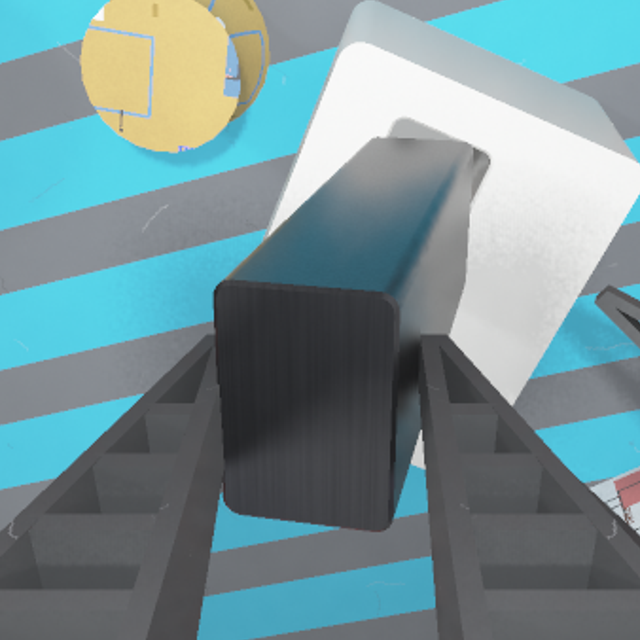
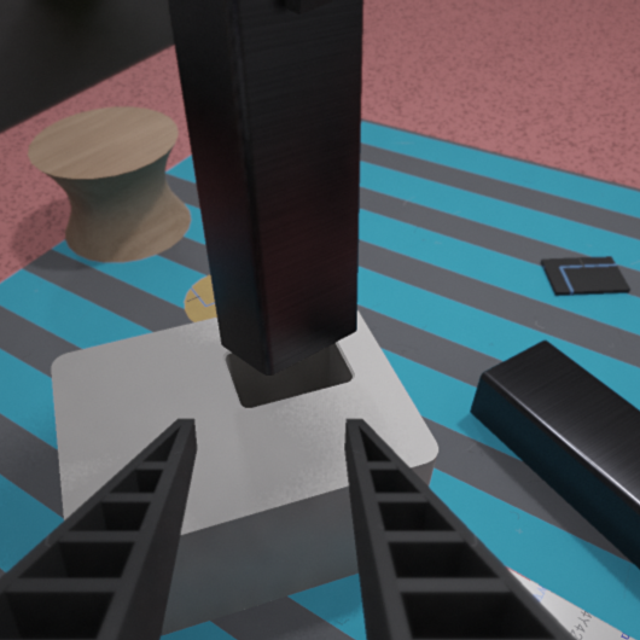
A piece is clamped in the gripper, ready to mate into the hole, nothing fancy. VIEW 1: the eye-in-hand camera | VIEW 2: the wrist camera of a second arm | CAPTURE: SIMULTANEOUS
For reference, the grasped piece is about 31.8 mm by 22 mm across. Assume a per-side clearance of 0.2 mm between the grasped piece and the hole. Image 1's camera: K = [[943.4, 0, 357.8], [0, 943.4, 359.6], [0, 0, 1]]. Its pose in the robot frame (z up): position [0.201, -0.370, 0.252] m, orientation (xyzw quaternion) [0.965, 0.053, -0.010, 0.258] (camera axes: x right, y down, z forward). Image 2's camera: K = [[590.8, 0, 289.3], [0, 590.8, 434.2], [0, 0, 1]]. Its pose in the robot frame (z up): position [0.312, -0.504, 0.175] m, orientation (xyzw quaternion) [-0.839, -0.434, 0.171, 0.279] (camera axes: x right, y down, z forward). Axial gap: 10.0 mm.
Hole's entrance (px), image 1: (415, 203)
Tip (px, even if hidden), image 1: (417, 215)
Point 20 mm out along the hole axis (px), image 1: (415, 238)
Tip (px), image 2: (289, 337)
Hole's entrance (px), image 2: (287, 365)
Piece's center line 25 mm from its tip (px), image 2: (283, 248)
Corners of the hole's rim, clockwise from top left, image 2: (222, 353), (327, 327), (355, 378), (242, 408)
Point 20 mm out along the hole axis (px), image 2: (283, 310)
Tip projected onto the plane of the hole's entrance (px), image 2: (291, 364)
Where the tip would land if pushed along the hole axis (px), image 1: (416, 198)

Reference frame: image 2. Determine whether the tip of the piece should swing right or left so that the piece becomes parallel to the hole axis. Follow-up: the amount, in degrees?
0°

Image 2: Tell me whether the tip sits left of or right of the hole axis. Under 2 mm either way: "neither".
neither

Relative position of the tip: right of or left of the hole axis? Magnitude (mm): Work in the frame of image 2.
1 mm right

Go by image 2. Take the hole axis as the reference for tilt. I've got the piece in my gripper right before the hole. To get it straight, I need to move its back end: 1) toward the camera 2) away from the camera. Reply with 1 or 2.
1

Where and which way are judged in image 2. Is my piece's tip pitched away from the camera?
No.

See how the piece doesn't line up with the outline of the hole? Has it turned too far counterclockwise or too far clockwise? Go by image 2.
counterclockwise

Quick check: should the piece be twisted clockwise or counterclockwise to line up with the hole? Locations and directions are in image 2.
clockwise

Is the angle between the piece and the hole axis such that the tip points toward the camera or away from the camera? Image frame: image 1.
Away

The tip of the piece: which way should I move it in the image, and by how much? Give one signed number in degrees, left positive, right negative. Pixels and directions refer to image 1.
8°

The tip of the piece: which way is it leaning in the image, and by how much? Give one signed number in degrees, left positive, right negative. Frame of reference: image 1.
-8°
